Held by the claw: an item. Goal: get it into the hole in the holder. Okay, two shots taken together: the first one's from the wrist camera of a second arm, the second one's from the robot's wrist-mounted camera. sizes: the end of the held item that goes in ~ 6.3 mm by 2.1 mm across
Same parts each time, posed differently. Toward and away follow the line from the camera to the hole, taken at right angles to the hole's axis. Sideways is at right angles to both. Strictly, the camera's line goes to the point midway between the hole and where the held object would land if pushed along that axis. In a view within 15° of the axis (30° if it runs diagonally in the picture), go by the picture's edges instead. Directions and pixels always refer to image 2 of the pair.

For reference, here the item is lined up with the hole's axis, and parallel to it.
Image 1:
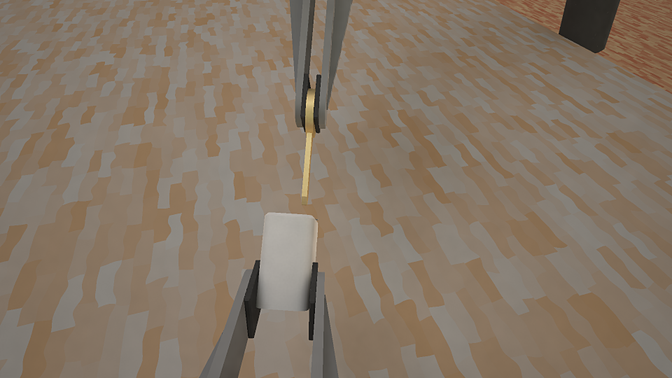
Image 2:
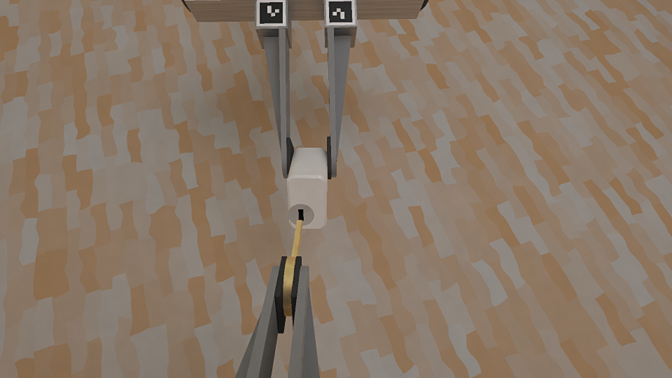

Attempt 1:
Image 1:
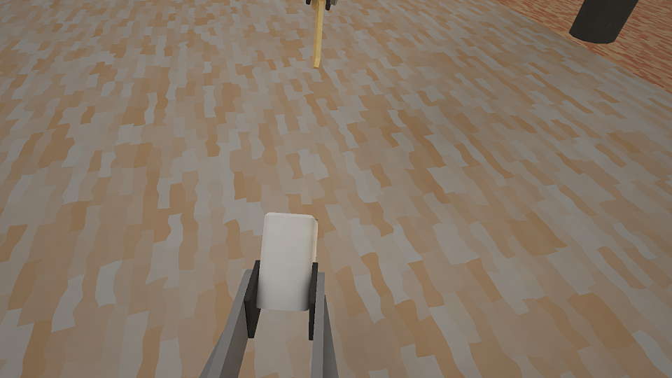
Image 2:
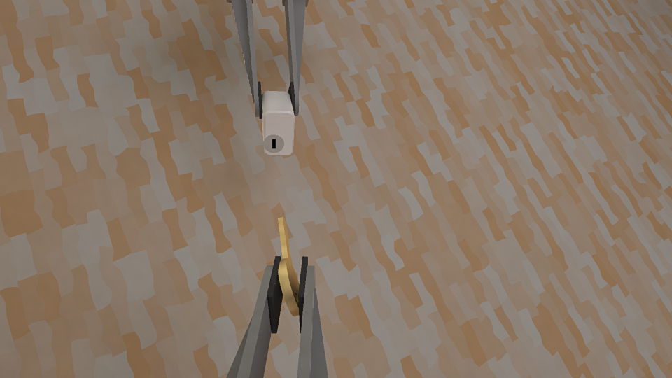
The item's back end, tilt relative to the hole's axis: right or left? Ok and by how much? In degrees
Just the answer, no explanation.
1° right
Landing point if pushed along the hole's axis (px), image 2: [274, 146]
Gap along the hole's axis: 66 mm

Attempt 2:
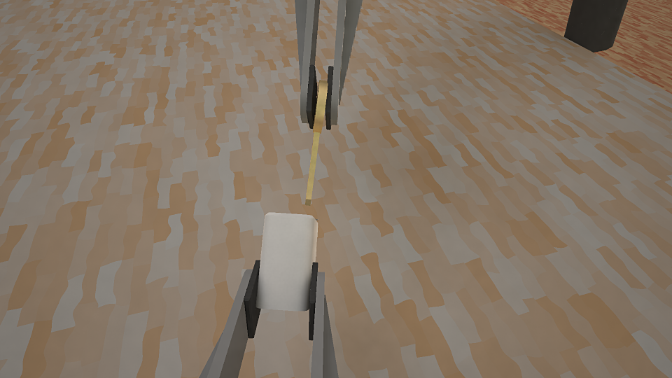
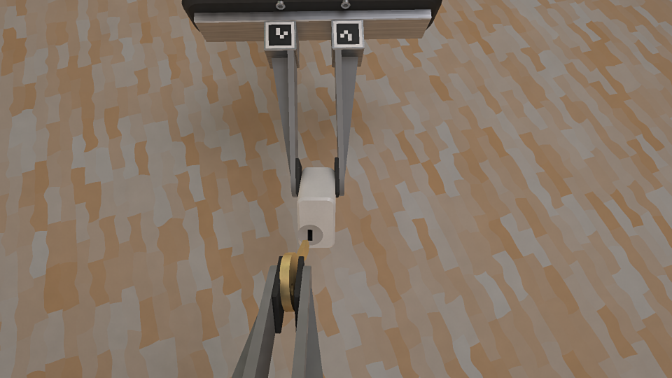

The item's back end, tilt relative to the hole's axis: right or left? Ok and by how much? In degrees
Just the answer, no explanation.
6° left

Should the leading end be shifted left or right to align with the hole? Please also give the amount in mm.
1 mm right
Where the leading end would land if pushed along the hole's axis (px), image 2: [307, 236]
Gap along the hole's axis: 6 mm

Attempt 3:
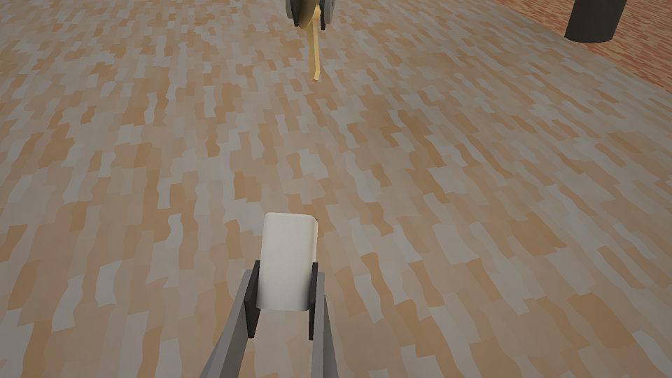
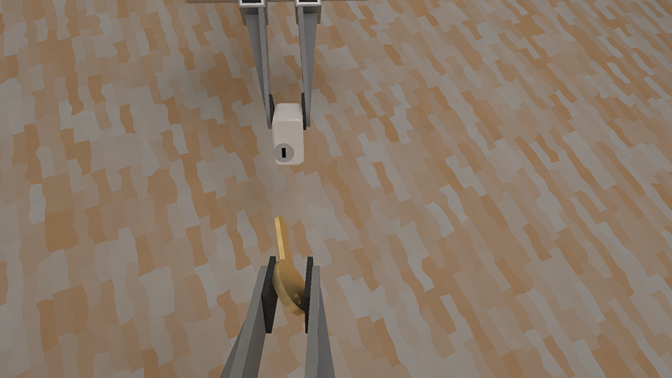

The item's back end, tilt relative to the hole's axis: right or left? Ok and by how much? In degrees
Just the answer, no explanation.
9° right

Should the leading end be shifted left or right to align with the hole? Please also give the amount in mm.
1 mm left
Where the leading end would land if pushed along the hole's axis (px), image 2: [284, 158]
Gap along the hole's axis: 61 mm

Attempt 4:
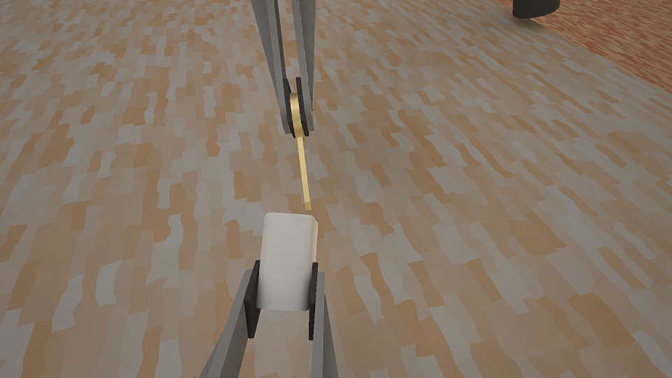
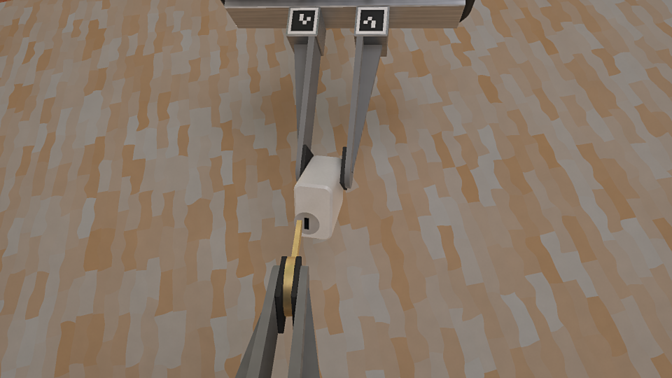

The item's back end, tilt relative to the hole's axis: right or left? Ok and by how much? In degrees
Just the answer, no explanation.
11° right

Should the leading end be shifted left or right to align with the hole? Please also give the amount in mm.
3 mm right
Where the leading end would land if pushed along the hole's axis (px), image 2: [301, 218]
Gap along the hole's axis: 3 mm
